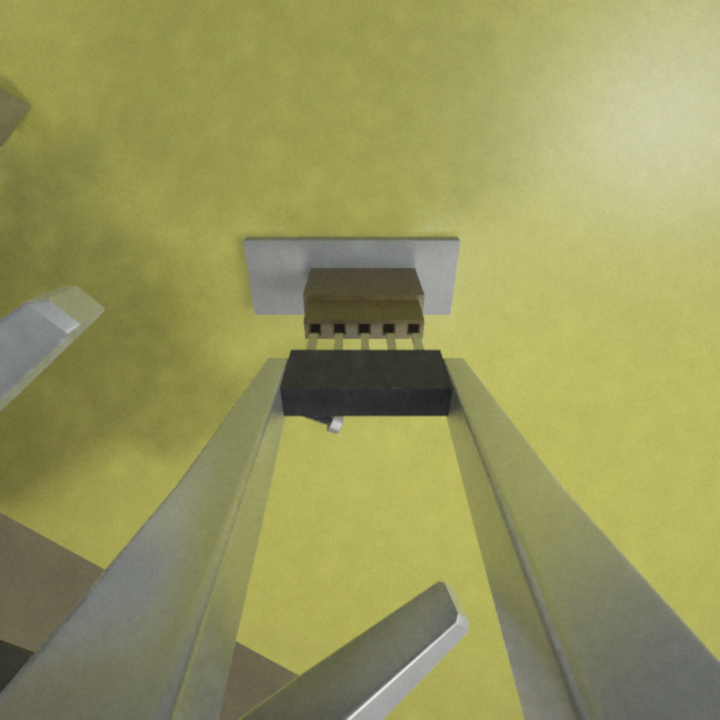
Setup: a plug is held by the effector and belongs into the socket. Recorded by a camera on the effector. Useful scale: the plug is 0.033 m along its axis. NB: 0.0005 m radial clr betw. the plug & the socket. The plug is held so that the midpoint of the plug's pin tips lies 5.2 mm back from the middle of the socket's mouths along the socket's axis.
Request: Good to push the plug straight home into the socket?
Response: Yes. It's lined up and straight, so push it straight in.
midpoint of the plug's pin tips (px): (364, 336)
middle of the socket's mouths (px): (363, 329)
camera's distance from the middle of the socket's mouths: 12.9 cm
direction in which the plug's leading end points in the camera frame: [0.00, -0.53, 0.84]
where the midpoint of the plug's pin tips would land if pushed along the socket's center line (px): (364, 329)
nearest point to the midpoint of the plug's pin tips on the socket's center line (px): (364, 337)
